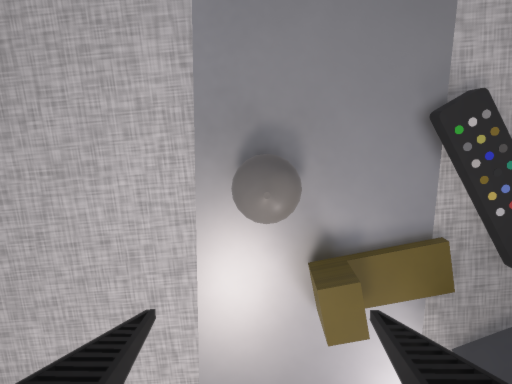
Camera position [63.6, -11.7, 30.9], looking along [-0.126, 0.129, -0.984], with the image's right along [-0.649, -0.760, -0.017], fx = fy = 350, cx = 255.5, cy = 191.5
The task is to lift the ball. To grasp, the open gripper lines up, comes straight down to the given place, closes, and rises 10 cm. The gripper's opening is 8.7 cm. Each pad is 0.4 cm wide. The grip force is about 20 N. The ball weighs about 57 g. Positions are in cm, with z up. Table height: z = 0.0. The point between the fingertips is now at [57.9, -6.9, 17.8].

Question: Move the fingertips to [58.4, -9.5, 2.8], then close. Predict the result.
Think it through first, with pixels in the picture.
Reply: Open fingertips: [229, 195] and [336, 194]
Their height above the table: 2.8 cm
Way in: clear.
The fingers overlap it by 2.8 cm from their tips.
Width at the pads: 5.5 cm
Once gripped, the pads press on it about 10° from head-on.
Weight: about 57 g
Center of mass: [266, 188], 0.5 cm horizontally from the middle of where it's gripped
The pads can hold that.
Answer: It's held firmly, and lifts cleanly.

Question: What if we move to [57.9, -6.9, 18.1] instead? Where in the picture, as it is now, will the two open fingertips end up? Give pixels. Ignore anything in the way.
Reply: [153, 317] and [372, 318]

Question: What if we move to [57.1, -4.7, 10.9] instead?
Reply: [173, 286] and [316, 286]

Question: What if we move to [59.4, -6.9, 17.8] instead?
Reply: [129, 287] and [346, 287]

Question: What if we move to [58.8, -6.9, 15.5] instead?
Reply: [156, 274] and [342, 275]

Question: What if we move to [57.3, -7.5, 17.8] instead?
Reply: [176, 316] and [391, 317]

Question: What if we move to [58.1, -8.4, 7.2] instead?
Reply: [214, 220] and [339, 220]
